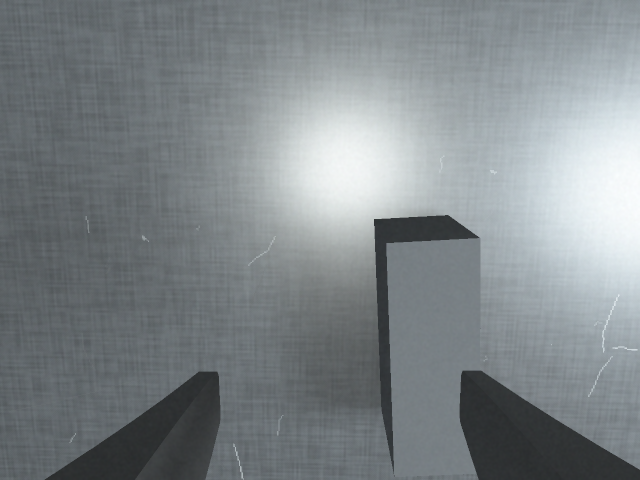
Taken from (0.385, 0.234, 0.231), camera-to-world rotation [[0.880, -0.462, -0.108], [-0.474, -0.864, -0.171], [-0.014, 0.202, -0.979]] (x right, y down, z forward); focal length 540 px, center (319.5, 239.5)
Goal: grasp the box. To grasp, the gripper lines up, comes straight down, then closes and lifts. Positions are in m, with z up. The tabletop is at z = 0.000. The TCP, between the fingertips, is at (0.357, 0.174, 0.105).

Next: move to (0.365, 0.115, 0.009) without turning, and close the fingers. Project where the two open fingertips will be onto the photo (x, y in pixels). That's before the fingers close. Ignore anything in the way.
(344, 391) and (482, 391)

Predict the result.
It's held firmly, and lifts cleanly.
